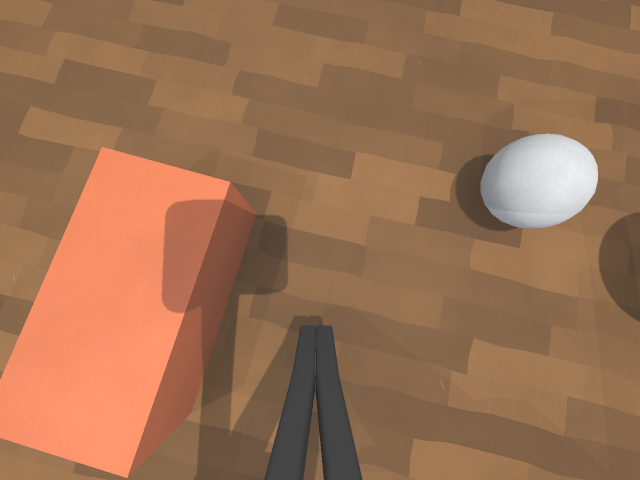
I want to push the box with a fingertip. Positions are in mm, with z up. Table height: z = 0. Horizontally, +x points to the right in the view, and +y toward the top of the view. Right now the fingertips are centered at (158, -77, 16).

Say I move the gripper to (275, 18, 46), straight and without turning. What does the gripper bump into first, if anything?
The ball
